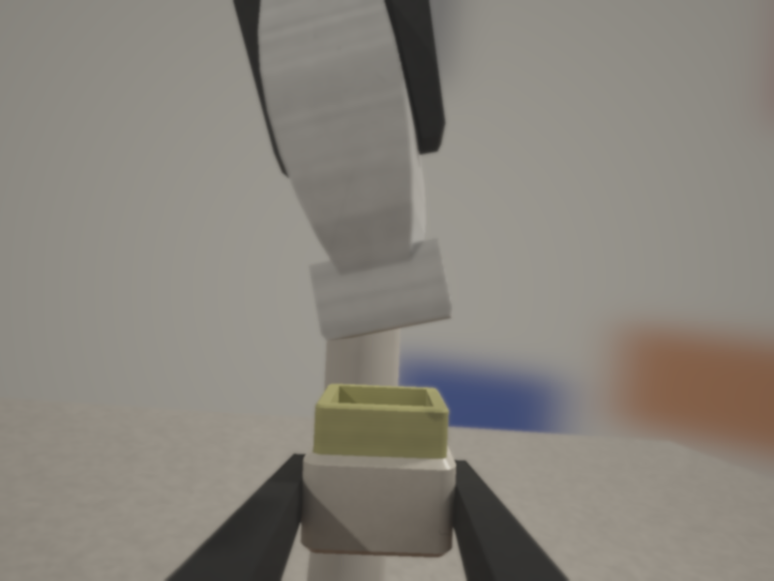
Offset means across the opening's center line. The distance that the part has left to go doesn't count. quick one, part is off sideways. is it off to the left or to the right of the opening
to the right
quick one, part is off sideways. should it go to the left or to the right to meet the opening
to the left
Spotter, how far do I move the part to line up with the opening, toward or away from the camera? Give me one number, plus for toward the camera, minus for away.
-23 mm
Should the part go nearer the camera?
No
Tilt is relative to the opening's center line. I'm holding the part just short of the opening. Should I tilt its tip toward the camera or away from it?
Away from the camera.
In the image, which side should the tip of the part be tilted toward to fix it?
Left
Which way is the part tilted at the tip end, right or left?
Right
